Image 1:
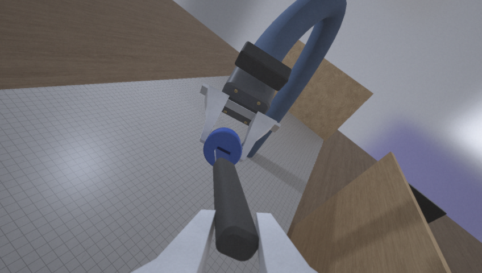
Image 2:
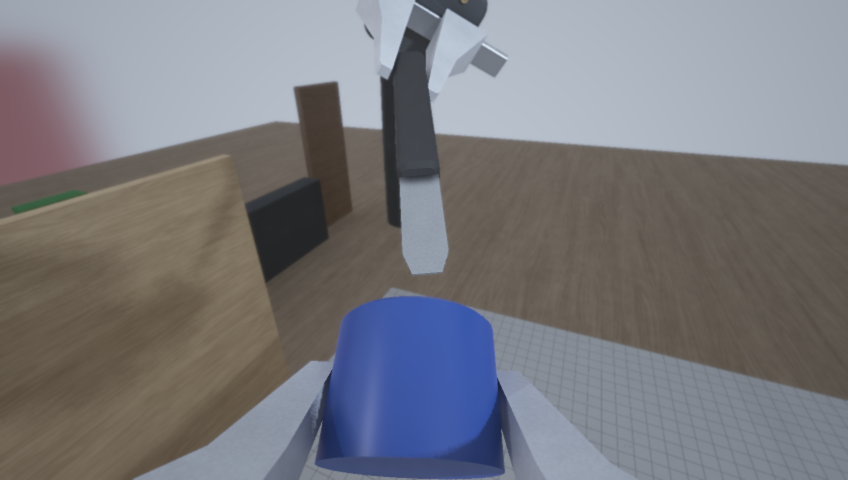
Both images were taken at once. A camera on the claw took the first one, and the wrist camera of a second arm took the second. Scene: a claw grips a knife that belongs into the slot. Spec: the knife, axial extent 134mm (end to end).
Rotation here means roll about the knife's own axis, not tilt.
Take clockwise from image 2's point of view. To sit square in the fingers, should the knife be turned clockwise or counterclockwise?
clockwise
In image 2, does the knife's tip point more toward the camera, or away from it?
toward
